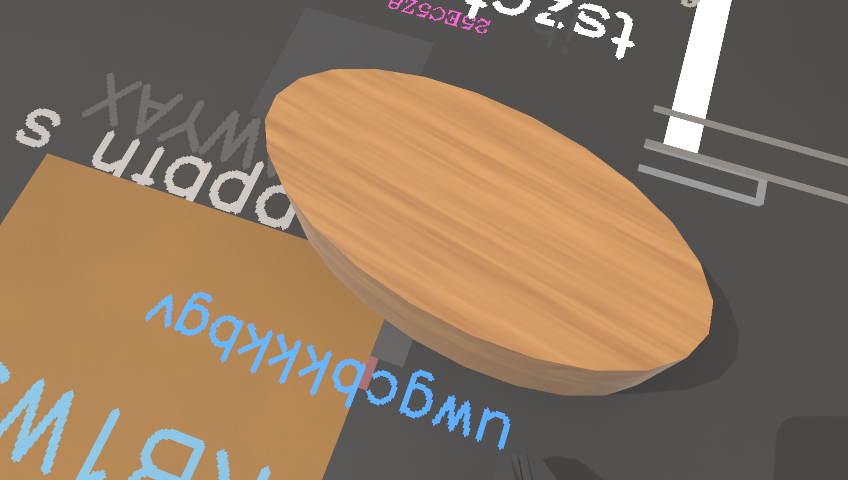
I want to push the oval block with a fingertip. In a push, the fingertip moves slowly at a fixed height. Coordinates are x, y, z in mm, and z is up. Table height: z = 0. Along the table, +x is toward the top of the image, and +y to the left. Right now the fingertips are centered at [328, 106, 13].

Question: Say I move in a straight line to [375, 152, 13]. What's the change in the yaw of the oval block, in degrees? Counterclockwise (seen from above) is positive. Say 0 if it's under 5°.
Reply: 0

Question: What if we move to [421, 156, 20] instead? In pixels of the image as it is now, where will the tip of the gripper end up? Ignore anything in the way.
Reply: [291, 67]

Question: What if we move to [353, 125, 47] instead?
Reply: [415, 307]
